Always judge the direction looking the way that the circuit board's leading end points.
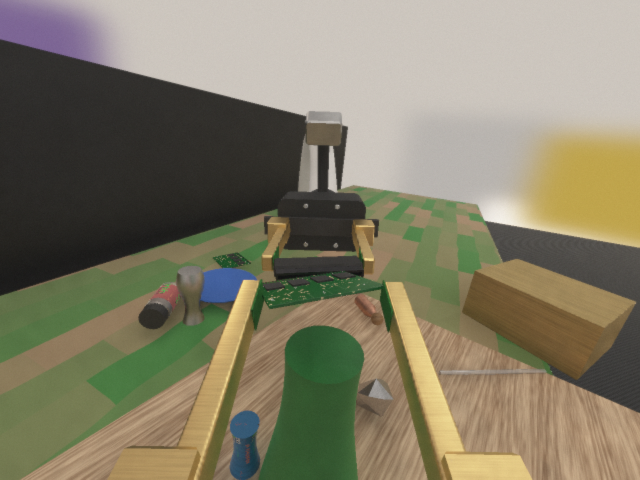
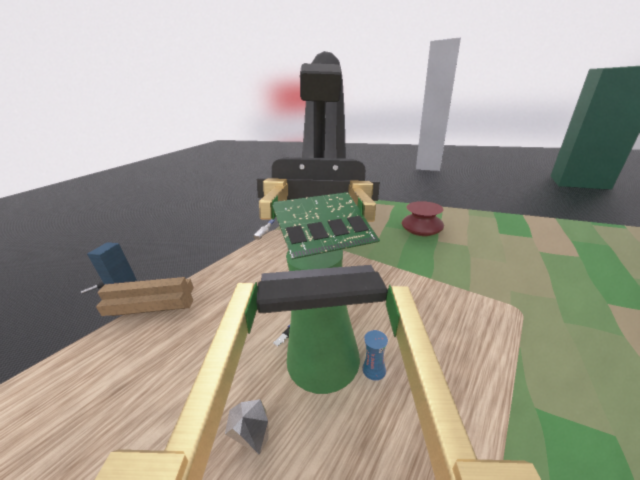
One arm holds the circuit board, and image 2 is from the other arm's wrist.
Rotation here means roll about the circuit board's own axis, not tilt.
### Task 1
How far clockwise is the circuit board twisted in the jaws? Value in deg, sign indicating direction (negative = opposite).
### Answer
-5
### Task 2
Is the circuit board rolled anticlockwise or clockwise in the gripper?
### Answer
Anticlockwise
